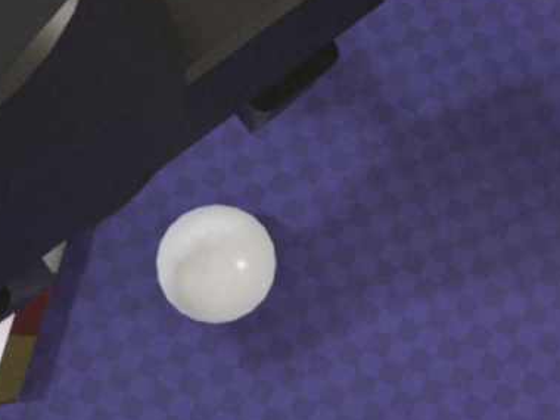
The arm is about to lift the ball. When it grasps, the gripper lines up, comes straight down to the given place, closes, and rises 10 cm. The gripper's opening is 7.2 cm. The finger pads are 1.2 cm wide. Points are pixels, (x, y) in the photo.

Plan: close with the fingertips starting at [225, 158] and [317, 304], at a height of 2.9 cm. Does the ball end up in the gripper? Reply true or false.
false
